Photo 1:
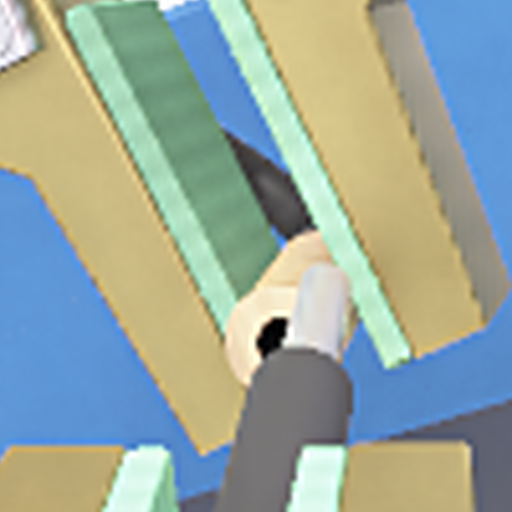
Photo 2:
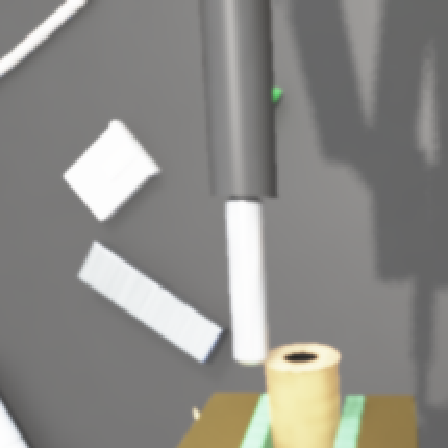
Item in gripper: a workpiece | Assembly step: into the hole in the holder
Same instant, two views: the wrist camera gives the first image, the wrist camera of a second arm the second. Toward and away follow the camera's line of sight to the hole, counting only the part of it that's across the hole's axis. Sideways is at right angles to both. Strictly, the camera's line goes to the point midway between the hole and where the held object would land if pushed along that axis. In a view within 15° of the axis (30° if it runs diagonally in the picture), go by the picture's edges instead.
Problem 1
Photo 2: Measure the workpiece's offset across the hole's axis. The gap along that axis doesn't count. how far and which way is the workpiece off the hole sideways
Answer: 5.7 mm left

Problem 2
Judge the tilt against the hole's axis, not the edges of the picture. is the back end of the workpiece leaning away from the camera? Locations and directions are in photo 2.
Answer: yes

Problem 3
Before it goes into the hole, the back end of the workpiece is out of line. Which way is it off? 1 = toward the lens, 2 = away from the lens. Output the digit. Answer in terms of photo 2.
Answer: 2

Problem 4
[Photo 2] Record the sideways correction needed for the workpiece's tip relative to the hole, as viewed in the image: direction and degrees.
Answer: Right, 3°

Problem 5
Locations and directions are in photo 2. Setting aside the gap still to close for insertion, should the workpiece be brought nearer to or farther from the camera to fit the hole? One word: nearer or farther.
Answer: farther

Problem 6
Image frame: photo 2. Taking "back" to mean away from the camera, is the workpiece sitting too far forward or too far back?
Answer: too far forward

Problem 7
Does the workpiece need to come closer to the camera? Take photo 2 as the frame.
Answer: No.
